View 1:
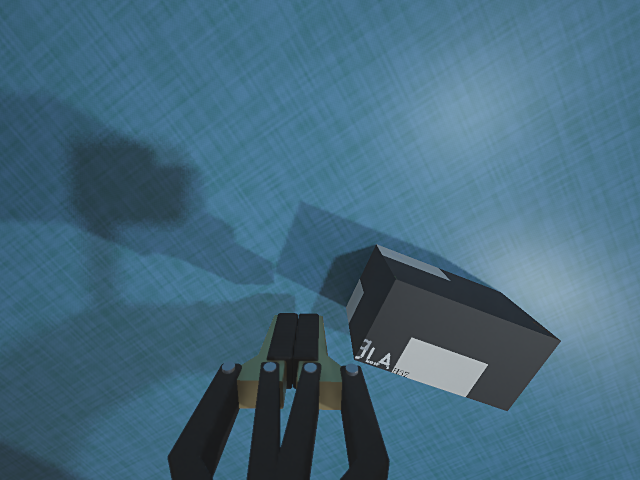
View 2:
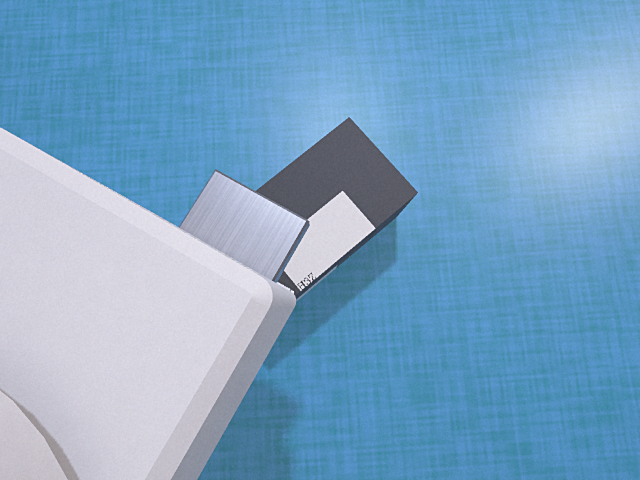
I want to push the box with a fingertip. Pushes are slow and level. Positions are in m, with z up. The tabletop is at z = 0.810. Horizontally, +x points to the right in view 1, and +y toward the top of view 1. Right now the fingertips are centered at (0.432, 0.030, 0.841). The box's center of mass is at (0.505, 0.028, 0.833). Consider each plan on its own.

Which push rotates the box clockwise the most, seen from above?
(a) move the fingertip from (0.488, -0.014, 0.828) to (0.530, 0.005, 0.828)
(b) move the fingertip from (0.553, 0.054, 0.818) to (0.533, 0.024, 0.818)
(b)
